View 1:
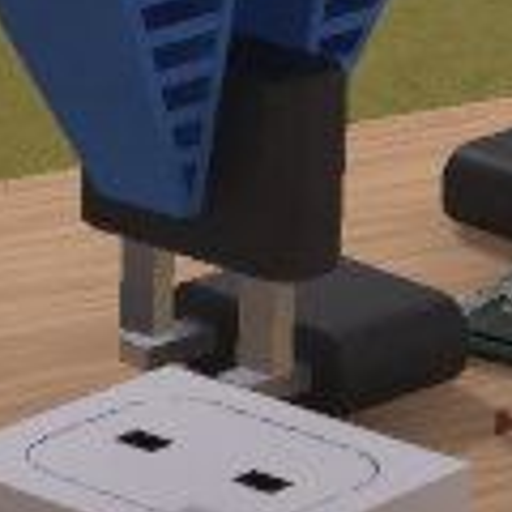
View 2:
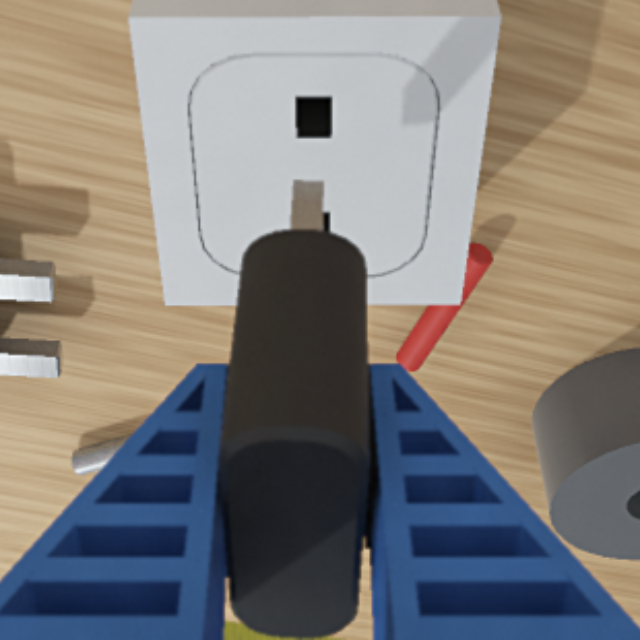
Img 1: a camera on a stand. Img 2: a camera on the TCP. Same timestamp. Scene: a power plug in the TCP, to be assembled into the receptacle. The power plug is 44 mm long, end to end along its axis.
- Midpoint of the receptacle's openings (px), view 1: [202, 461]
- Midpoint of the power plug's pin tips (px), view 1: [203, 351]
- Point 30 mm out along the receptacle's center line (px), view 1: [204, 255]
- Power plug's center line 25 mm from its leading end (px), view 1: [210, 176]
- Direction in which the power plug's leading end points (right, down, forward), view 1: [-0.04, 0.97, 0.25]
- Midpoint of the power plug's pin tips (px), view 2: [308, 254]
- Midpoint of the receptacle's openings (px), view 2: [313, 175]
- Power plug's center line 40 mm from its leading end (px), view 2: [294, 519]
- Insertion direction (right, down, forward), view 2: [0.00, -0.64, 0.76]
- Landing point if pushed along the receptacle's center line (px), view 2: [307, 179]
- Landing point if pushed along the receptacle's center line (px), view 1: [203, 457]
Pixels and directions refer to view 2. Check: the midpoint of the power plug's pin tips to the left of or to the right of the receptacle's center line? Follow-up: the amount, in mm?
Left, 0.9 mm
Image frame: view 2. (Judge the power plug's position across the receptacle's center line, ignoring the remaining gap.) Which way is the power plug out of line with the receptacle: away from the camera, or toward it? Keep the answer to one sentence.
It is out of line away from the camera.
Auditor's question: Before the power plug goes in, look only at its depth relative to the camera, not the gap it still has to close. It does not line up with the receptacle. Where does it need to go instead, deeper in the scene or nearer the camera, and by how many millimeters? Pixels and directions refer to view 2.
Nearer the camera, 0.7 mm
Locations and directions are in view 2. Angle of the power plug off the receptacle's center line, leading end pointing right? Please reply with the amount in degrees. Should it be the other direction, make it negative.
2.5
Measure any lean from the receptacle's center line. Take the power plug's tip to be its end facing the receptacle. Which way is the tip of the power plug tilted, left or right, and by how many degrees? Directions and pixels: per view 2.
Right, 2.5 degrees
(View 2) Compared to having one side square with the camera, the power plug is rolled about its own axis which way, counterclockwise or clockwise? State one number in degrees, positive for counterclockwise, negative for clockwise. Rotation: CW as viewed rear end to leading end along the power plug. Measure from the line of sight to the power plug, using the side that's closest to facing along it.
1.7
